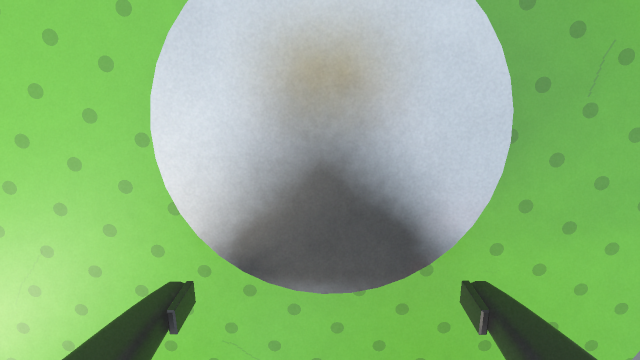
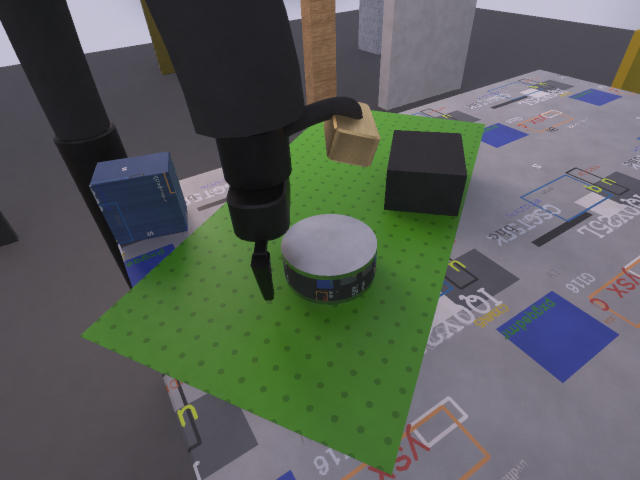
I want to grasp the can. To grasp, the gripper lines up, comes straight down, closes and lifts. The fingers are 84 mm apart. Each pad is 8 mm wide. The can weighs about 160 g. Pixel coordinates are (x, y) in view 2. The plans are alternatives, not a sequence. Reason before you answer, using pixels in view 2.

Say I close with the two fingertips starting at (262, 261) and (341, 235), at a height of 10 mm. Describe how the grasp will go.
Way in: a finger hits the can at (341, 215).
Answer: A finger hits the can on the way in.

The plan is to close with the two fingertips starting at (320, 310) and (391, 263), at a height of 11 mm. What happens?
Way in: clear.
The fingers overlap it by 24 mm from their tips.
They meet a corner or a slope.
That's too steep for friction to hold.
Answer: It slips out as the fingers close.
